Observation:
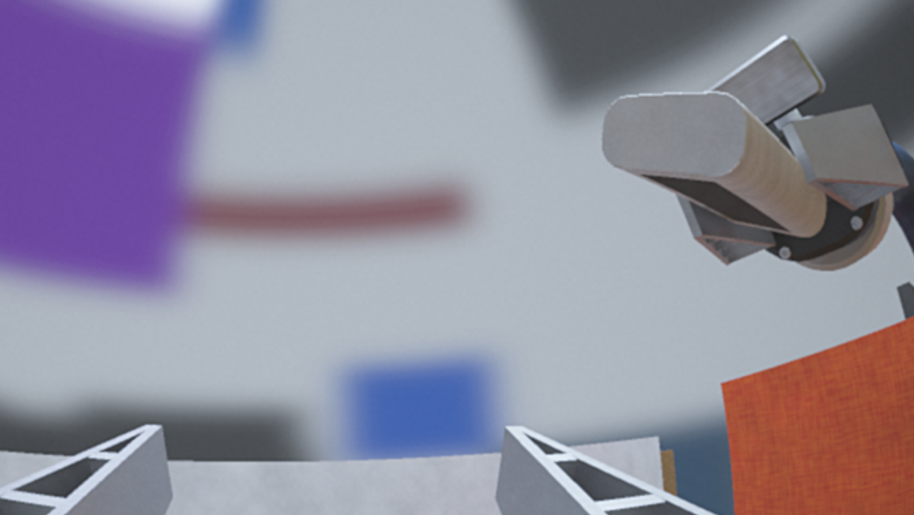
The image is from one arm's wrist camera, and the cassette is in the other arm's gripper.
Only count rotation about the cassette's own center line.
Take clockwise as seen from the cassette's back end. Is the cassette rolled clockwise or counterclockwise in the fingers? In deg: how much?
30° counterclockwise
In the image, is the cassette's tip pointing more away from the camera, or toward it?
Toward
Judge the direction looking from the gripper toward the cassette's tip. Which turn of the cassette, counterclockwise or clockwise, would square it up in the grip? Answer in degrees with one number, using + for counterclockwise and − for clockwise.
-30
